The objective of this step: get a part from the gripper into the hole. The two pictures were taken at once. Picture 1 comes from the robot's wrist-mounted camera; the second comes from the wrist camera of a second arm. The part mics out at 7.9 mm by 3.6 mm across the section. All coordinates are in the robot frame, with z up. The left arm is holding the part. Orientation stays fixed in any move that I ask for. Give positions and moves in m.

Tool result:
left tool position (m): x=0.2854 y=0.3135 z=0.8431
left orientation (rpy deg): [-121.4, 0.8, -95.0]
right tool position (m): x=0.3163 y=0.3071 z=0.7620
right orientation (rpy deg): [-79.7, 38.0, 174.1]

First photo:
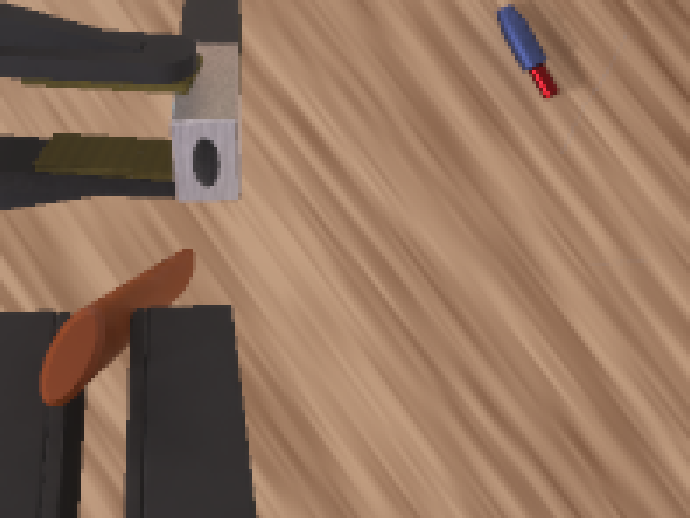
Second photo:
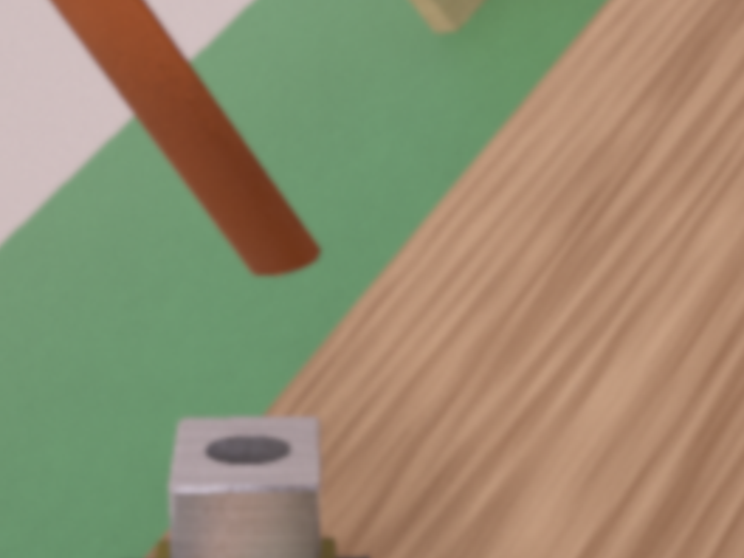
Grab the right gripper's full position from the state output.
x=0.3163 y=0.3071 z=0.7620
